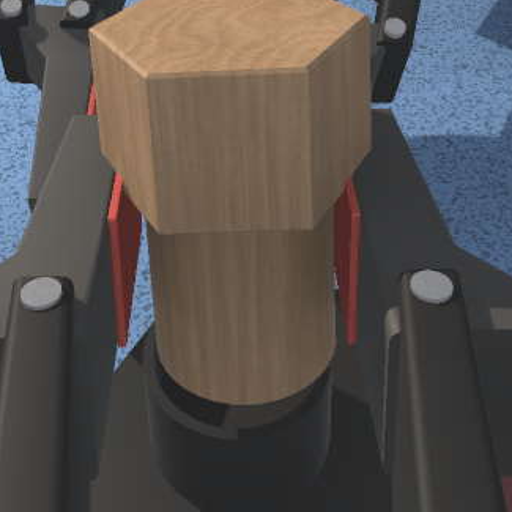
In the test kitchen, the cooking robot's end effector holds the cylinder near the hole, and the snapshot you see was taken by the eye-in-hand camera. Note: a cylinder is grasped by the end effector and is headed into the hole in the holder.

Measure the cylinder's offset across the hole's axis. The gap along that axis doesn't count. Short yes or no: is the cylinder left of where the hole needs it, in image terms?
No
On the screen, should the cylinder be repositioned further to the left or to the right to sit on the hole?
It should be repositioned further to the left.
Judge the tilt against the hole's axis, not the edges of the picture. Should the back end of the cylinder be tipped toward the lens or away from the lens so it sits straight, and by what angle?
Toward the lens, 9°
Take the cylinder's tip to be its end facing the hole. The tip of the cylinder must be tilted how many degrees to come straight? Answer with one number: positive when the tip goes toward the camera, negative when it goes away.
-9°
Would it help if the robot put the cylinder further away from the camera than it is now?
Yes
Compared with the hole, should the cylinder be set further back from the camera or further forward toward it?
Further back
